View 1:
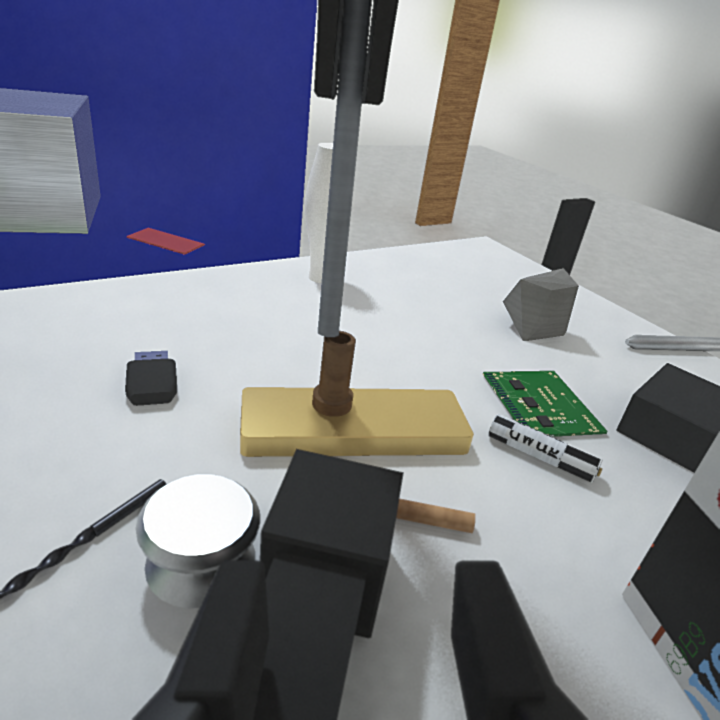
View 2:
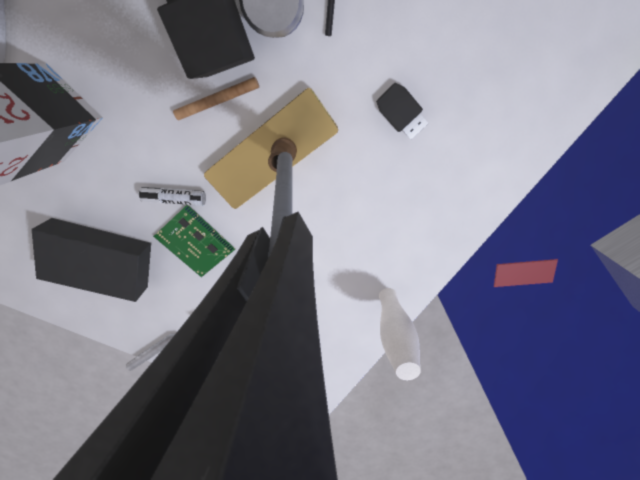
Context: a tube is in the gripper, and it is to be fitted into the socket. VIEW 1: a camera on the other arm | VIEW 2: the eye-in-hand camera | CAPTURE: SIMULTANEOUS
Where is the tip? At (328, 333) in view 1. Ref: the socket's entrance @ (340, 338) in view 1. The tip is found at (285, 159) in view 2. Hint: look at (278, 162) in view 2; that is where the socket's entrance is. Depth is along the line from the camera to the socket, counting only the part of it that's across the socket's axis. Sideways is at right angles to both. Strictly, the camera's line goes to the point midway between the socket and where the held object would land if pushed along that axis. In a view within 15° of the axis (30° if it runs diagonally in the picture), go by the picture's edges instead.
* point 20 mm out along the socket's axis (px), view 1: (345, 290)
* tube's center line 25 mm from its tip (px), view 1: (334, 267)
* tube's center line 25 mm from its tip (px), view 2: (284, 176)
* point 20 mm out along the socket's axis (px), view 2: (273, 172)
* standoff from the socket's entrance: 2 mm
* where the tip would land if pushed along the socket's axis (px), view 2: (285, 158)
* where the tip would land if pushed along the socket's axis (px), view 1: (327, 337)
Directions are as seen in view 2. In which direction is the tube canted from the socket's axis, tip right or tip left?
left
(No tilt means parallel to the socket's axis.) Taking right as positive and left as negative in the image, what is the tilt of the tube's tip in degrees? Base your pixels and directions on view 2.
-7.3°
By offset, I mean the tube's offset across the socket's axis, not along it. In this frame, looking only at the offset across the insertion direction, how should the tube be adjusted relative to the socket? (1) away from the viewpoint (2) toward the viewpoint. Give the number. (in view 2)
1
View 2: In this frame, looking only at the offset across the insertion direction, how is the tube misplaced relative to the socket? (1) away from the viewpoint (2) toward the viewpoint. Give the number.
2
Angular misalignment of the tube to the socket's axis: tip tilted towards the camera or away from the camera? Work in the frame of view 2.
towards
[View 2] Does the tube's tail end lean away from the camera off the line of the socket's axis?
yes
